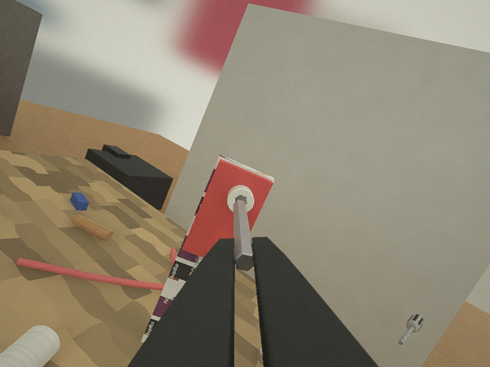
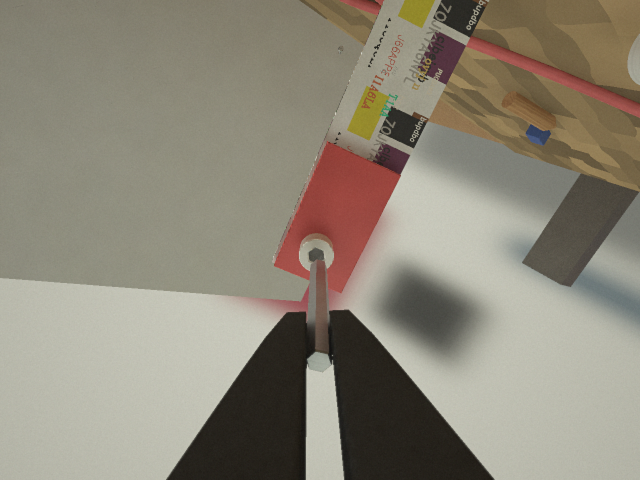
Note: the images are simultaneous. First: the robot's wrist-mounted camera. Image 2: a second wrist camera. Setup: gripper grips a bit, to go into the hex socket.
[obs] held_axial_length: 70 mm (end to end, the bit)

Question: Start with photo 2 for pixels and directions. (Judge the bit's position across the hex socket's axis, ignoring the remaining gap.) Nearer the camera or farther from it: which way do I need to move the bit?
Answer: Nearer the camera.

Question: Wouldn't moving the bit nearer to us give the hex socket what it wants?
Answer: Yes

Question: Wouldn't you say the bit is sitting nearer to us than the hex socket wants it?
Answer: No

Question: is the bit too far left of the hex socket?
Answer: no

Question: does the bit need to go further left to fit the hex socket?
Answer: yes

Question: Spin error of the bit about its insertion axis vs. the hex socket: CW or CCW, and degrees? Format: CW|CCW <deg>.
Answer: CCW 9
